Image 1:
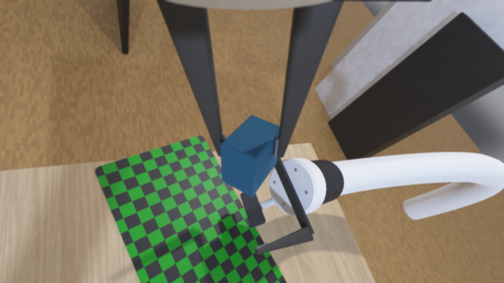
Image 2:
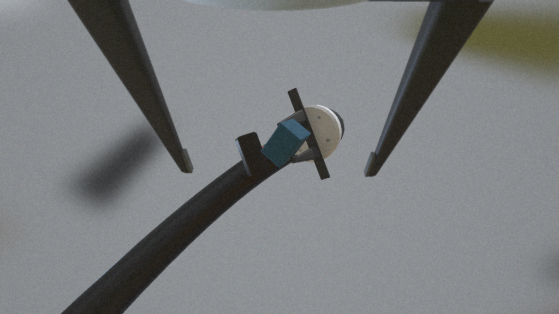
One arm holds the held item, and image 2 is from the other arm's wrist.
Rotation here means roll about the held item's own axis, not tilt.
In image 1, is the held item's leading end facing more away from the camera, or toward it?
Away
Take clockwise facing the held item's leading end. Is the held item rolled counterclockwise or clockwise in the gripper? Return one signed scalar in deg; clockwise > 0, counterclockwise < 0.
-29
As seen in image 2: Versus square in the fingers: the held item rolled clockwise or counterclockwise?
Counterclockwise
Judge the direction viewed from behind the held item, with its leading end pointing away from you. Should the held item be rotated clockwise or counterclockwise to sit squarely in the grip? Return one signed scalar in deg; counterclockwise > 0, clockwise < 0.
29
